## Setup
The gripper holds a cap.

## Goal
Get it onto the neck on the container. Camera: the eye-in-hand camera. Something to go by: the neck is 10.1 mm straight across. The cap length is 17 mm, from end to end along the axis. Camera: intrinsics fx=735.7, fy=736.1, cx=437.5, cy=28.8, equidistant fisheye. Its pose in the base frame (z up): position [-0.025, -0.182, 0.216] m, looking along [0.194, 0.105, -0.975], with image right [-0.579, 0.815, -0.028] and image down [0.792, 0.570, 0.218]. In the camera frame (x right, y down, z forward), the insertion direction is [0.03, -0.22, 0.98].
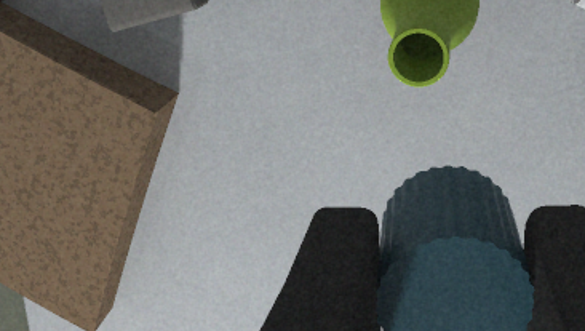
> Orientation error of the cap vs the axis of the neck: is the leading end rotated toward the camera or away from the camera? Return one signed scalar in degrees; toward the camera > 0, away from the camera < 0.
-1

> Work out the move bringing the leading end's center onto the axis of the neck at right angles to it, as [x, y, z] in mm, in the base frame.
[-4.2, -9.7, 0.0]

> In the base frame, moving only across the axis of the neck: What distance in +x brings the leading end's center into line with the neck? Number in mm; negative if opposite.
-4.2

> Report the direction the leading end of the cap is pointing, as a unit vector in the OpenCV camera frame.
[-0.03, -0.20, 0.98]

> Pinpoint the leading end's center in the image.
(448, 225)

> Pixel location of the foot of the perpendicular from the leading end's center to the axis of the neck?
(398, 152)

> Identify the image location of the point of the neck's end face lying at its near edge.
(421, 27)

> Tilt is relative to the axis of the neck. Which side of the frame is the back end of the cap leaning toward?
Right

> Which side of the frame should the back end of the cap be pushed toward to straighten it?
Left

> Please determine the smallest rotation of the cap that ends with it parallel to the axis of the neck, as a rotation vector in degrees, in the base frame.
[2, 3, 0]

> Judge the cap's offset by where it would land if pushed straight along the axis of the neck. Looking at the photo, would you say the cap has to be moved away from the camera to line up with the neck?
No

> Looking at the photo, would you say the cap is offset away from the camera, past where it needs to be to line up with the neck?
Yes

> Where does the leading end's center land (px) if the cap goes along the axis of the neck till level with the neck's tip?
(451, 110)

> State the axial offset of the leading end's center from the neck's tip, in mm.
40.6

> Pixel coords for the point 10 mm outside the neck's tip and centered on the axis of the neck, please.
(414, 74)

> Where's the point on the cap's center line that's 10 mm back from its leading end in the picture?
(451, 269)
